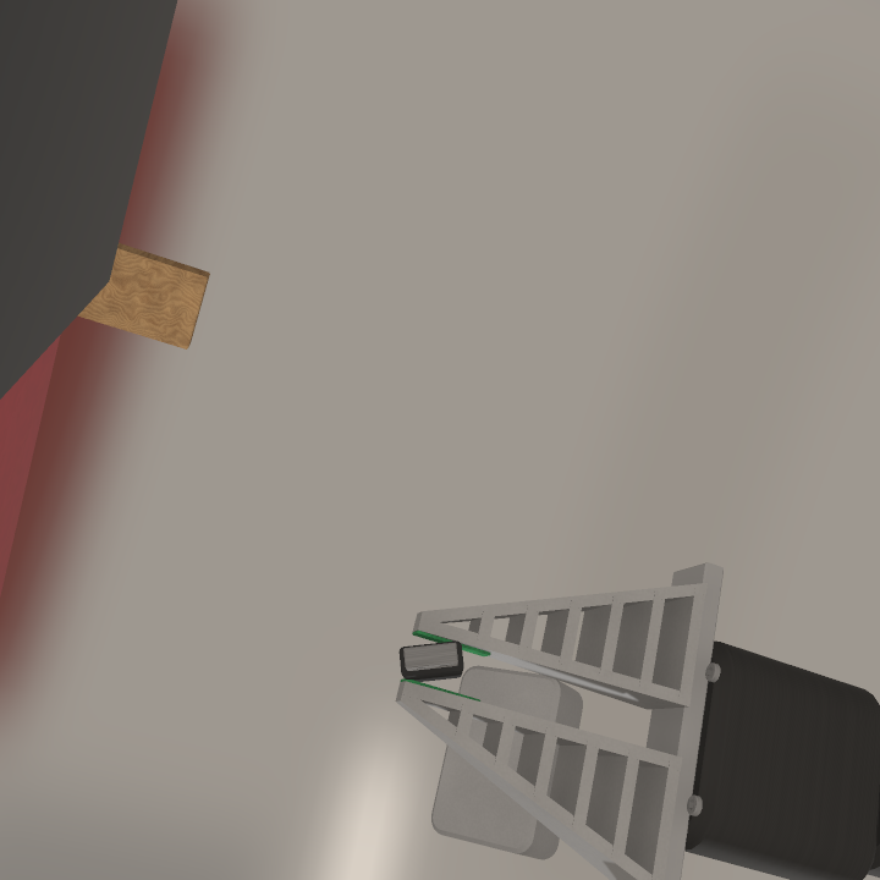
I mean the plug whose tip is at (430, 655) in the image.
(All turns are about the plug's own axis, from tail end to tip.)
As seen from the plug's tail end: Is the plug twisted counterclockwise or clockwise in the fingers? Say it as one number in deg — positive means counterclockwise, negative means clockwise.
-20
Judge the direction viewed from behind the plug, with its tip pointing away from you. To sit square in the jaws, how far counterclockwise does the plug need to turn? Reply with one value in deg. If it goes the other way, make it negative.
20
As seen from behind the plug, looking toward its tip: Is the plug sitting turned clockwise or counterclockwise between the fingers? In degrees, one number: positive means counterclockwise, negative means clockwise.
-20
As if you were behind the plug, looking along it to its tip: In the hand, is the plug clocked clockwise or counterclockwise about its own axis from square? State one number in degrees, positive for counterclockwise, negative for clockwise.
-20
